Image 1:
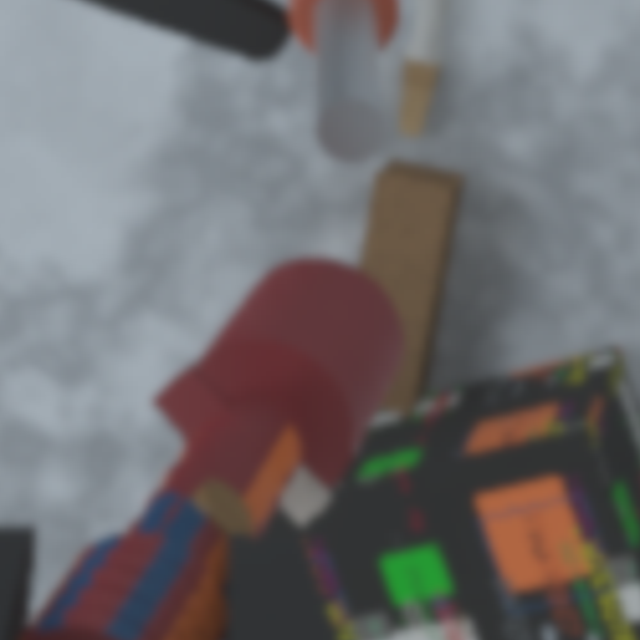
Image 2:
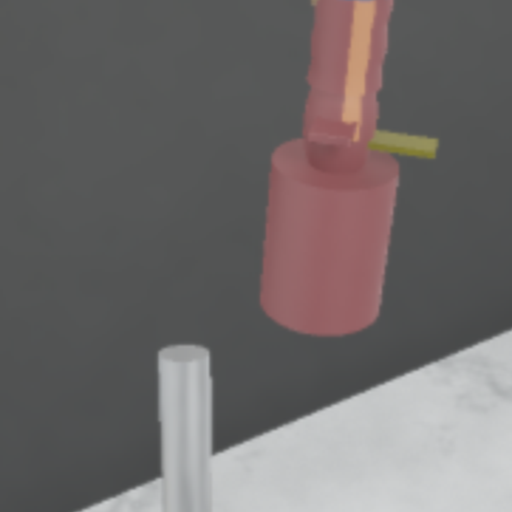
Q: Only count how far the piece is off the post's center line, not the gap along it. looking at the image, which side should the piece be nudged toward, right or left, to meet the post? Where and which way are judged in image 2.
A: left

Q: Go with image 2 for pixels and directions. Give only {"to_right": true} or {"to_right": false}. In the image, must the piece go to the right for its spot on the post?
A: {"to_right": false}

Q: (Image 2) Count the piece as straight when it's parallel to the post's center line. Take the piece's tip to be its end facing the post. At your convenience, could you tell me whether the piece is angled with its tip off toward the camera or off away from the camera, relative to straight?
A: Away

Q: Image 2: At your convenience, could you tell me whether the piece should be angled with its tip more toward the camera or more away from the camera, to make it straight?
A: Toward

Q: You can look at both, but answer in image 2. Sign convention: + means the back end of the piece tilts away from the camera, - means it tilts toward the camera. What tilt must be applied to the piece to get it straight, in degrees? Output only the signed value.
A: +14

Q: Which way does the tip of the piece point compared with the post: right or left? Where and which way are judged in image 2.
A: Left

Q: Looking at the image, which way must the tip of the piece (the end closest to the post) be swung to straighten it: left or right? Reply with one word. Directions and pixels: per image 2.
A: right

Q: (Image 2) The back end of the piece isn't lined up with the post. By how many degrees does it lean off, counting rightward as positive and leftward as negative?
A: +4°

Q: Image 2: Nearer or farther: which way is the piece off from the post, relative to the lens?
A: Farther
